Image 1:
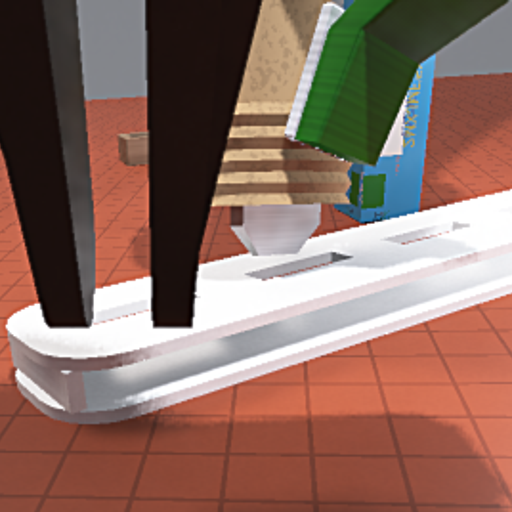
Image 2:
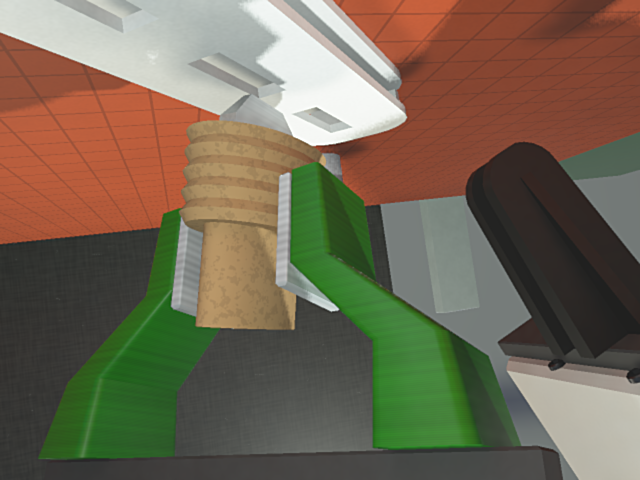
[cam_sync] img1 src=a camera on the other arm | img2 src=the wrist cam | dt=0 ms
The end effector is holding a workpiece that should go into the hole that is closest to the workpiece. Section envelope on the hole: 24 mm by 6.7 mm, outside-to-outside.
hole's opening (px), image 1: [299, 265]
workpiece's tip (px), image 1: [275, 254]
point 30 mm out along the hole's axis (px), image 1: [303, 106]
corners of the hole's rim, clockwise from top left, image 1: [243, 273], [331, 251], [353, 257], [263, 281]
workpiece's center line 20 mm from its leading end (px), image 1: [278, 147]
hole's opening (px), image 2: [241, 78]
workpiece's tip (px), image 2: [264, 104]
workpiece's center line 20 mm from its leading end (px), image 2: [257, 202]
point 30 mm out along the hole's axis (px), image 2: [262, 233]
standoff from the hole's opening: 4 mm
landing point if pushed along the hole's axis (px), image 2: [261, 87]
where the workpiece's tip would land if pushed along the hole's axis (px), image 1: [275, 272]

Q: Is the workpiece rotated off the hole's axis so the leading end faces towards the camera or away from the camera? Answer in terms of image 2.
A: away

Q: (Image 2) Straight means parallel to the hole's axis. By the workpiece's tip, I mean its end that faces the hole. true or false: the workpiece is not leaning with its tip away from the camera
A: false

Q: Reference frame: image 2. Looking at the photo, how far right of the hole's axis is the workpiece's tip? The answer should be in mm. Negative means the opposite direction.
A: 4

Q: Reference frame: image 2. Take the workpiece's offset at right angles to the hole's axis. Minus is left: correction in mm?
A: -4 mm

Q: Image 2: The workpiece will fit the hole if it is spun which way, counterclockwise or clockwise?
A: clockwise

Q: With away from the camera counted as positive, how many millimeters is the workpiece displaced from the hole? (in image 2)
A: 6 mm

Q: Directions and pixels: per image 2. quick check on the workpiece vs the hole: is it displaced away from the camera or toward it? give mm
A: away from the camera, 6 mm

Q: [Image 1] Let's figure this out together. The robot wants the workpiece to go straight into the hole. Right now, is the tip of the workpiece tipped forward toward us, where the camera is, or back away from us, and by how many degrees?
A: Forward toward us, 12 degrees.

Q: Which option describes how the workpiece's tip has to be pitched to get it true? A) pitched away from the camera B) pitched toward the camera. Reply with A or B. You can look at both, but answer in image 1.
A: A
